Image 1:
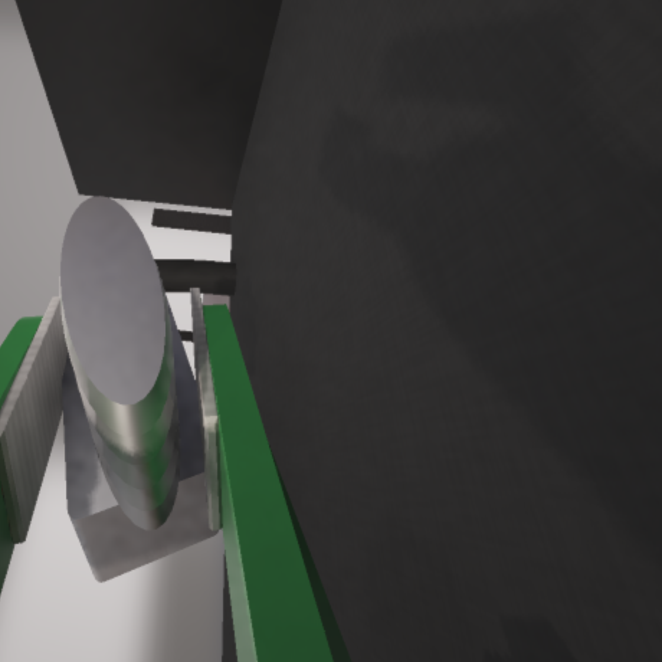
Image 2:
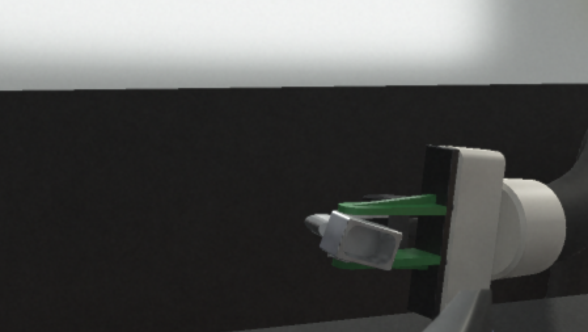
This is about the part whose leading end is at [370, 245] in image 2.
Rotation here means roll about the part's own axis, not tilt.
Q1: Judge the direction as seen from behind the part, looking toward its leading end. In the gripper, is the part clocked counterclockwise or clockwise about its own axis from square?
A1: Counterclockwise
